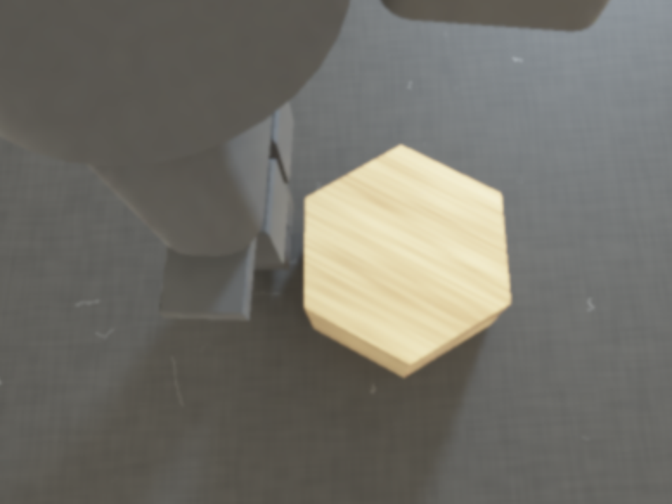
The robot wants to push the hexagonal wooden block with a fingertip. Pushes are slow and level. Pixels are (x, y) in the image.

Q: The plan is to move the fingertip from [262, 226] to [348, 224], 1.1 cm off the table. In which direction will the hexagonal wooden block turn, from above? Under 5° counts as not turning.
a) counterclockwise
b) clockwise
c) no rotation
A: b
